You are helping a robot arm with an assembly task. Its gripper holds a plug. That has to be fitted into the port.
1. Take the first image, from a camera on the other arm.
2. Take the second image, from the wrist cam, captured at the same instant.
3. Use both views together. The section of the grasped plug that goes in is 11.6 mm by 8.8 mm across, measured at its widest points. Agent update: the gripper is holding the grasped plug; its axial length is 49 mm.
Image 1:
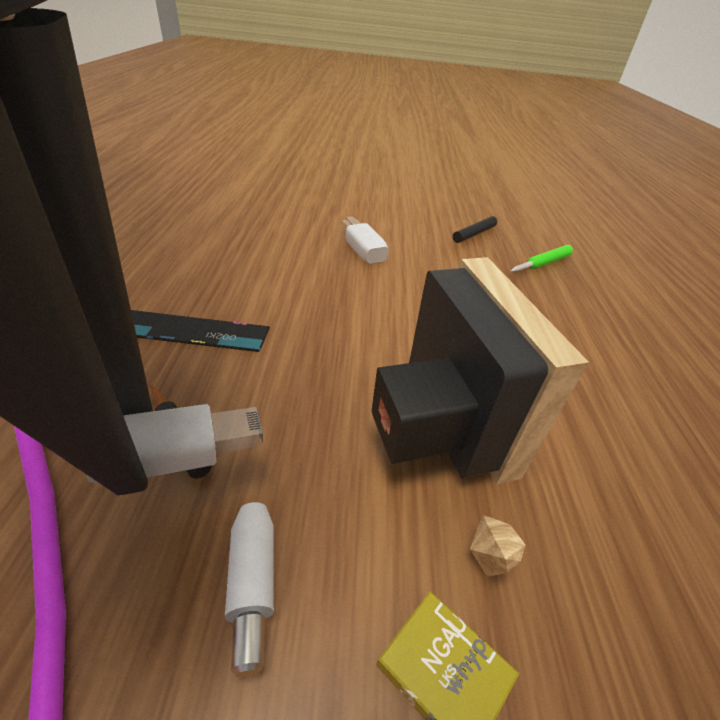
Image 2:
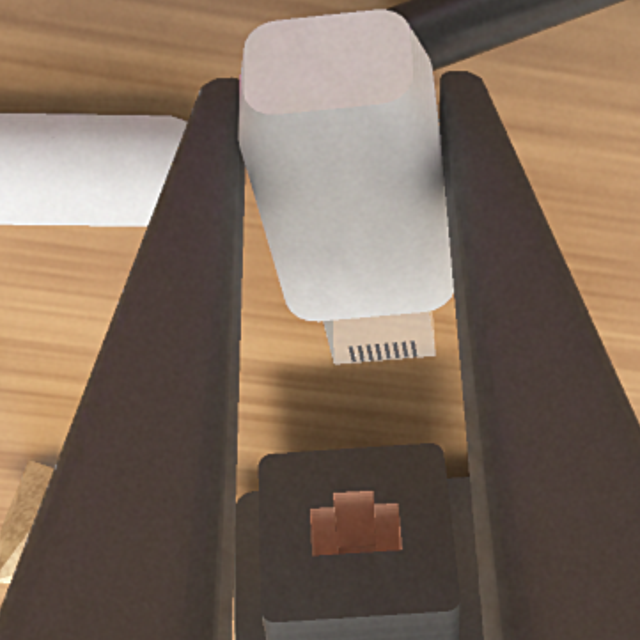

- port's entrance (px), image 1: (384, 415)
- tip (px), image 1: (259, 425)
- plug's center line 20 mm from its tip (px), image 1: (196, 436)
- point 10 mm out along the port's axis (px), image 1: (357, 420)
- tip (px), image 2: (383, 335)
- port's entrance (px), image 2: (355, 529)
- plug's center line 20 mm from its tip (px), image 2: (364, 240)
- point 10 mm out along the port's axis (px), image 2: (352, 490)
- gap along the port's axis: 43 mm
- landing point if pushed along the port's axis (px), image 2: (391, 526)
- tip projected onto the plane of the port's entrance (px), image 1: (380, 405)
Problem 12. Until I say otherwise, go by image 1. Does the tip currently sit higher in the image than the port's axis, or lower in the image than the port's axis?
higher
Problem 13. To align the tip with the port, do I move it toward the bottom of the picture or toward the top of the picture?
down
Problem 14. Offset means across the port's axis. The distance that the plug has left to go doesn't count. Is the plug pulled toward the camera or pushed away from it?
pushed
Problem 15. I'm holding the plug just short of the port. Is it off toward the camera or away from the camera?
It's off away from the camera.
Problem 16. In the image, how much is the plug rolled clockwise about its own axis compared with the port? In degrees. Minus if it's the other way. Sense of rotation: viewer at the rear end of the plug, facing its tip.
2
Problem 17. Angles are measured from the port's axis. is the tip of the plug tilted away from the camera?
yes
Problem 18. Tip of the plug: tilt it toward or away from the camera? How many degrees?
Toward, 8°
